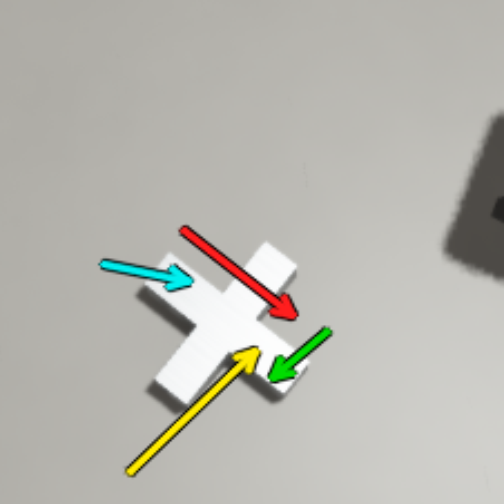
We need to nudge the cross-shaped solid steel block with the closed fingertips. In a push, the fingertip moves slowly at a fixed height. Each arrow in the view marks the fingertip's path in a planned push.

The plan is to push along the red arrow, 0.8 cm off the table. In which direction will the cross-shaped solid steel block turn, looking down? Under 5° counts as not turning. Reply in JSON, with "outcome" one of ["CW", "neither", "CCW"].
{"outcome": "CW"}

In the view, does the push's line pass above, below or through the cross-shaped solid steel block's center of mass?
Above it

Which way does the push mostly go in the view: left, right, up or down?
right

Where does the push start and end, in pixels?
From (183, 230) to (292, 315)
